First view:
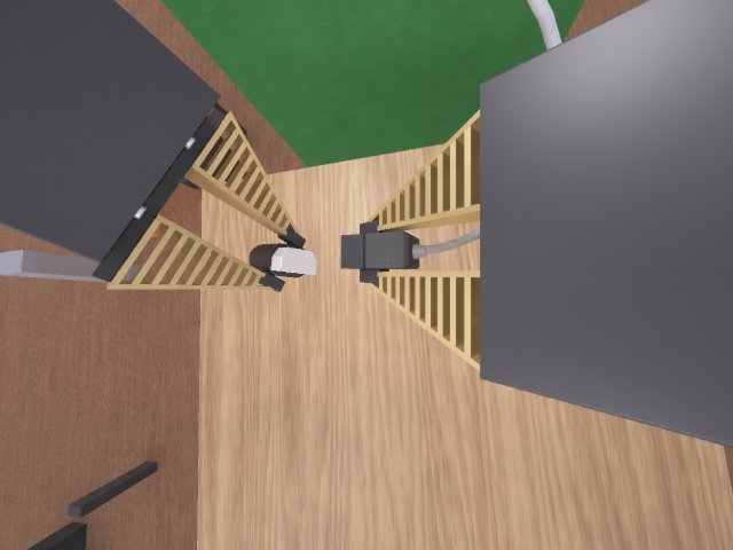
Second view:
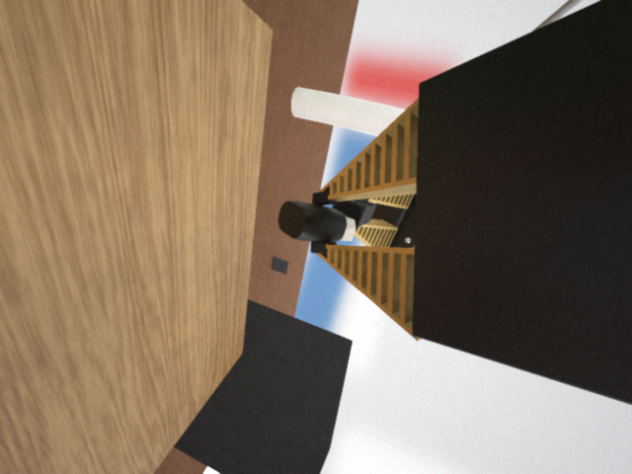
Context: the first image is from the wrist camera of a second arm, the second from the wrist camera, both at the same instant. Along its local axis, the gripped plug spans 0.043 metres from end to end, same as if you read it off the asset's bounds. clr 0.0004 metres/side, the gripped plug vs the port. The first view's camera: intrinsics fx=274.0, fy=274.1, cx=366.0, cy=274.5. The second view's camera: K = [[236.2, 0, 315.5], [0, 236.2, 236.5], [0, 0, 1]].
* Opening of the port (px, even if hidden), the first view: (352, 253)
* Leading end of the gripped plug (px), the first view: (300, 261)
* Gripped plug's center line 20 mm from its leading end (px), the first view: (282, 260)
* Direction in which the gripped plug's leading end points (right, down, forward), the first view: [0.69, 0.06, -0.72]
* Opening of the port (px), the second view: (346, 210)
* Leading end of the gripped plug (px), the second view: (342, 225)
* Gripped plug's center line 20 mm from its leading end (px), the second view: (321, 222)
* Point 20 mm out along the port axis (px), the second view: (336, 213)
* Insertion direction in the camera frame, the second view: [0.46, -0.18, 0.87]
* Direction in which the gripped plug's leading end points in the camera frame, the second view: [0.72, 0.04, 0.69]
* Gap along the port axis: 27 mm
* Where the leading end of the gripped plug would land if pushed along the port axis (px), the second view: (356, 220)
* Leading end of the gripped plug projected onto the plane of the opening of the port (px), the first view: (343, 260)
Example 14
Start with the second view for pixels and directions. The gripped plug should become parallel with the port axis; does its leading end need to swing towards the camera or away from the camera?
Away
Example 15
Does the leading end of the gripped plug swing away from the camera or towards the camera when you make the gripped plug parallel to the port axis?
Away
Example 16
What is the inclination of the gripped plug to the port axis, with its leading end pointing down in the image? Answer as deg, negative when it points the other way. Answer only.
+16
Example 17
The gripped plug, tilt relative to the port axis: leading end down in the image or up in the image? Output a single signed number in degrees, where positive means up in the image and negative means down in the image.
-16
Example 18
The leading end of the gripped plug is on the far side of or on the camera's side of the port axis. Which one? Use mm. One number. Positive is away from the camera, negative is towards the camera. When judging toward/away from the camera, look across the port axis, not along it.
-5
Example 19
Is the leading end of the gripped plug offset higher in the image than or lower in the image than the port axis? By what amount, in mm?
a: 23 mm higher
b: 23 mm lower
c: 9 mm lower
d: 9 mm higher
c
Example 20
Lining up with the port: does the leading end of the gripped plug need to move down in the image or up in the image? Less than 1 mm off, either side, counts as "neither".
Up
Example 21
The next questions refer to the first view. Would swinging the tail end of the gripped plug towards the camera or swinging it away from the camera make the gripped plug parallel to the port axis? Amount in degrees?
22 degrees towards
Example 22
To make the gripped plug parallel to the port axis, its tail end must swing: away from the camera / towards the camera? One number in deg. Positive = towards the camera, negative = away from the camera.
+22
